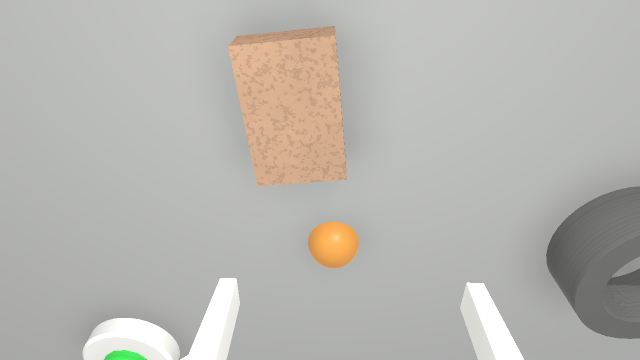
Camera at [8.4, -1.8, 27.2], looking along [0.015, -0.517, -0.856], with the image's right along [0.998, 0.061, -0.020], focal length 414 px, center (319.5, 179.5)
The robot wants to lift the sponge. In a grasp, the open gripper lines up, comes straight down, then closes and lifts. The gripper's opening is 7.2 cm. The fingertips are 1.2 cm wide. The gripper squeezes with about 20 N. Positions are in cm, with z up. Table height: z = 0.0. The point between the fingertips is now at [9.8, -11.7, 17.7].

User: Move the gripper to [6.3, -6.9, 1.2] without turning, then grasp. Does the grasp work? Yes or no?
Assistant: No

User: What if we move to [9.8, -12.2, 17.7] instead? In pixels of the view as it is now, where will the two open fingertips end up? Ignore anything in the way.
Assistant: [239, 302] and [459, 306]

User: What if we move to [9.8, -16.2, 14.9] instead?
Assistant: [254, 317] and [420, 320]

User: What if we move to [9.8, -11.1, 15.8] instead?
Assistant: [247, 240] and [451, 244]

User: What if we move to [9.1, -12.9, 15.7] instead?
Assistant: [232, 273] and [422, 276]

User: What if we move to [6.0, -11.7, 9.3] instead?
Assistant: [194, 160] and [339, 162]

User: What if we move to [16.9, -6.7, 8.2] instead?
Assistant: [427, 68] and [585, 69]

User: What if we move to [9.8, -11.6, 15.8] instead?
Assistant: [248, 249] and [448, 252]
